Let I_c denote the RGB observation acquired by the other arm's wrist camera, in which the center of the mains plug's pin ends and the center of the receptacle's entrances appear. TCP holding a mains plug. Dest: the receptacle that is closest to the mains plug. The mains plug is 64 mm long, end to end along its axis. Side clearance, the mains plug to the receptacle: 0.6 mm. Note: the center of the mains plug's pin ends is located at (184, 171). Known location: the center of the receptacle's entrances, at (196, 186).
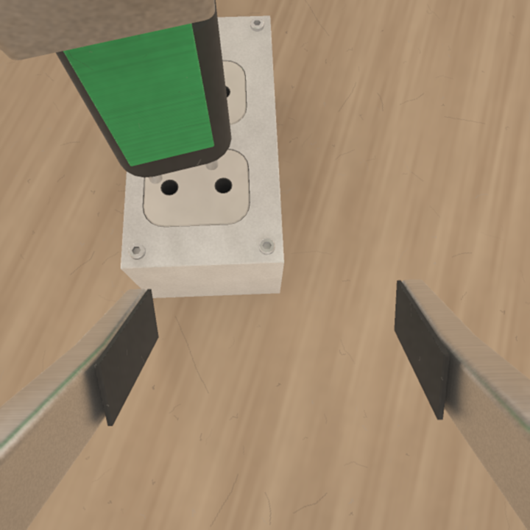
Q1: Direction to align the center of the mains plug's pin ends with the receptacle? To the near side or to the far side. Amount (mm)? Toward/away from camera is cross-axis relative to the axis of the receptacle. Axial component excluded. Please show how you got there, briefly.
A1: Tip at (184, 171), receptacle at (196, 186)
Gap along the axis ≈ 9.6 mm
Pushed straight in, it lands at (188, 185)
Its miss has a component of 2.9 px to the far side
Scale that way ≈ 2.53 px/mm
Offset = 2.9 / 2.53 = 1.1 mm
Answer: 1.1 mm to the near side

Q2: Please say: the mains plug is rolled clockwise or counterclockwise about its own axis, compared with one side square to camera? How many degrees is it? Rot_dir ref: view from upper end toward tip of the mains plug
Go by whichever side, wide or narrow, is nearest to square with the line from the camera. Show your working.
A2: Across its tip, its midline runs from (150, 180) to (218, 163)
Square to the camera, that would run from (150, 182) to (217, 162)
So it's rolled about 4° clockwise
Answer: 4° clockwise

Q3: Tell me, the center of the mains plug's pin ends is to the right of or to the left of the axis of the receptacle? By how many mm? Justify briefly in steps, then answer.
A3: Tip at (184, 171), receptacle at (196, 186)
Gap along the axis ≈ 9.6 mm
Pushed straight in, it lands at (188, 185)
Its miss has a component of 7.0 px left
Scale that way ≈ 2.84 px/mm
Offset = 7.0 / 2.84 = 2.5 mm
Answer: 2.5 mm left

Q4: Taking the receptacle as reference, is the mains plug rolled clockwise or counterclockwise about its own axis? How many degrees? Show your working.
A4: Across its tip, its midline runs from (150, 180) to (218, 163)
Matched to the receptacle, that would run from (149, 173) to (219, 170)
So it's rolled about 13° counterclockwise
Answer: 13° counterclockwise

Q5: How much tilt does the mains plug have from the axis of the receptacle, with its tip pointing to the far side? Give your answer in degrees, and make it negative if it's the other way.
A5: -1

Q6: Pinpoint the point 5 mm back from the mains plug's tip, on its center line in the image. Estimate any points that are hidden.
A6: (181, 164)

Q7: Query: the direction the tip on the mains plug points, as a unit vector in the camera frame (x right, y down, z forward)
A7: [0.00, 0.31, 0.95]

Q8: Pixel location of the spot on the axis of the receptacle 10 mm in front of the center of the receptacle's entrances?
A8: (192, 172)

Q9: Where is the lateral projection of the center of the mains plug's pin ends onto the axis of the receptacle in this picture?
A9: (192, 172)

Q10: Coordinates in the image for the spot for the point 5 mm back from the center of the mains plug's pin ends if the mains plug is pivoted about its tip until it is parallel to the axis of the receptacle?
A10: (181, 164)
